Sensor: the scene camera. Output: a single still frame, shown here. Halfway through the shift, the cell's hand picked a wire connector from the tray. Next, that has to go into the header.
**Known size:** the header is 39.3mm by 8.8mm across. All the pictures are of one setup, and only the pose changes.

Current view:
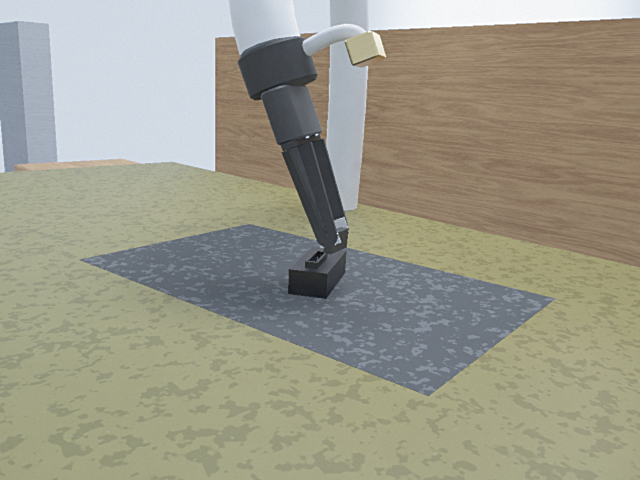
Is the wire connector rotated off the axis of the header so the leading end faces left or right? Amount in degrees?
Left, 3°

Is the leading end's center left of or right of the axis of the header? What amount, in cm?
Right, 1.84 cm
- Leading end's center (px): x=335, y=250
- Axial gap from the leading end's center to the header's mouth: 1.06 cm

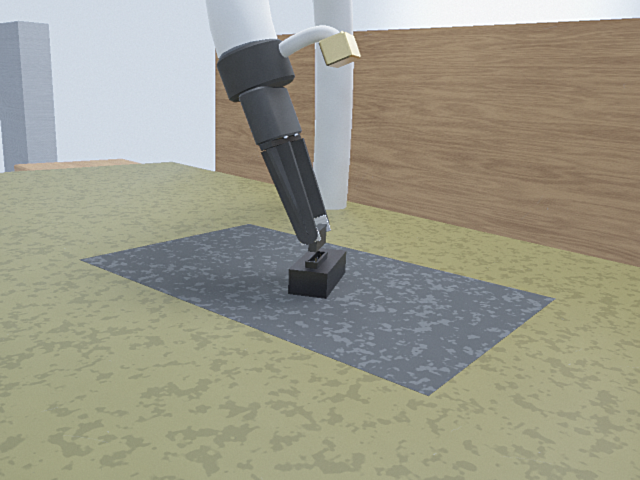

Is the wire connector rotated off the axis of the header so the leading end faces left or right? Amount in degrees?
0°

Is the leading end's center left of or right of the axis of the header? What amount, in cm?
0.00 cm
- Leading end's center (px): x=317, y=247
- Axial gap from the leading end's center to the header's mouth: 0.96 cm

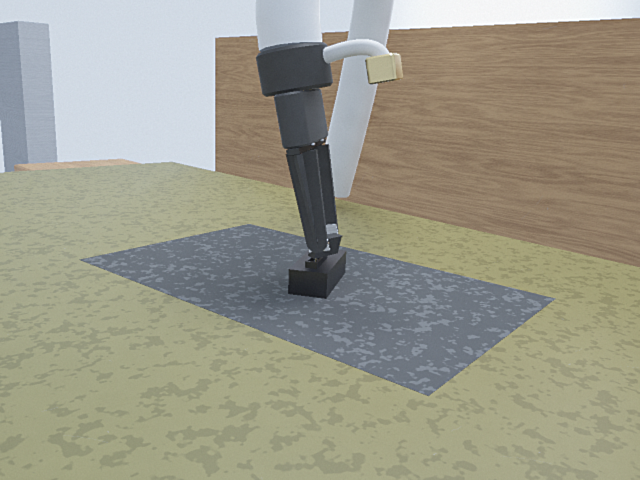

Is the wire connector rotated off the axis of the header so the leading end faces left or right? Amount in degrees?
Left, 10°

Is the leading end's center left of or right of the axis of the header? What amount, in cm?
Right, 0.63 cm
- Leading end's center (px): x=323, y=254
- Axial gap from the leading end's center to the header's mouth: 0.18 cm
